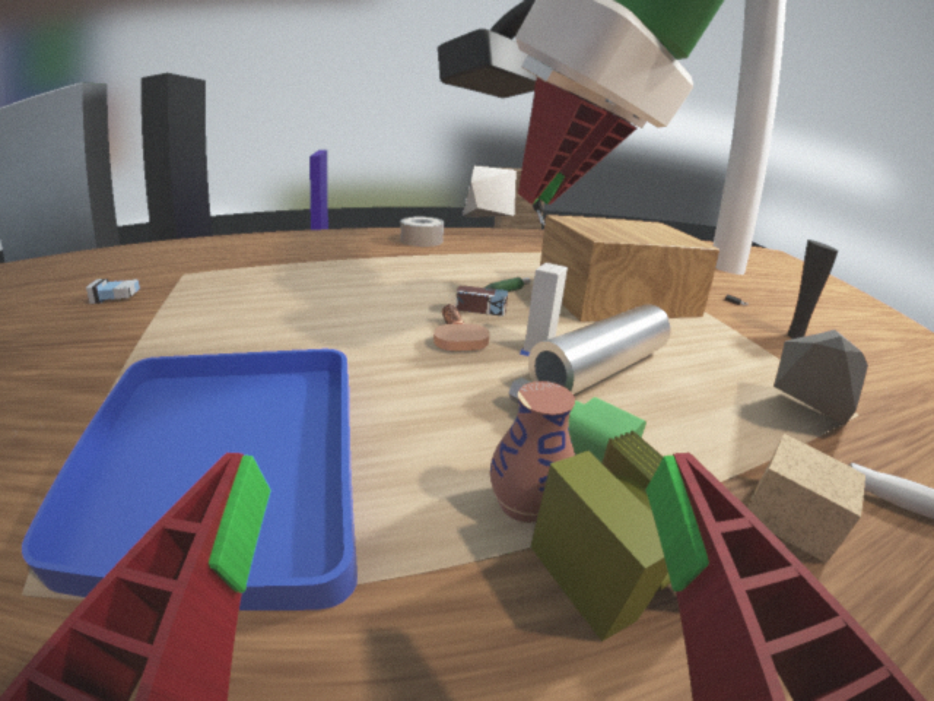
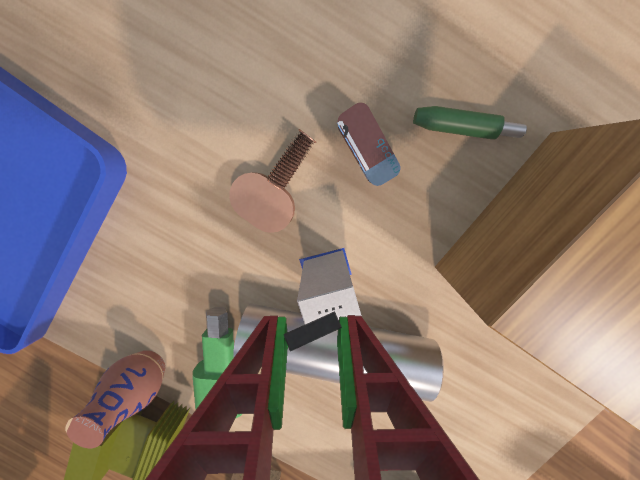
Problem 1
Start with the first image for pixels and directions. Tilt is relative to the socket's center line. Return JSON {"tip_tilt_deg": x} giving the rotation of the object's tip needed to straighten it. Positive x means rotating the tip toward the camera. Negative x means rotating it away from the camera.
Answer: {"tip_tilt_deg": -17}

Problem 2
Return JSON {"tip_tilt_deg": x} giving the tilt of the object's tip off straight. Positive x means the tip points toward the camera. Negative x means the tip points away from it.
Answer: {"tip_tilt_deg": 17}

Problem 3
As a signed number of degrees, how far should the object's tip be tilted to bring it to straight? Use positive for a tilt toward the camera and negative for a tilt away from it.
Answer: -17°

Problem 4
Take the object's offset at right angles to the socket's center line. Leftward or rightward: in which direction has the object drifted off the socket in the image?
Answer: Leftward

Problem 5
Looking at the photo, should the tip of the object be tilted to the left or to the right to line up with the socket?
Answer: To the left.

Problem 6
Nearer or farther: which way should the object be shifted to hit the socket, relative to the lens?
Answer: Farther
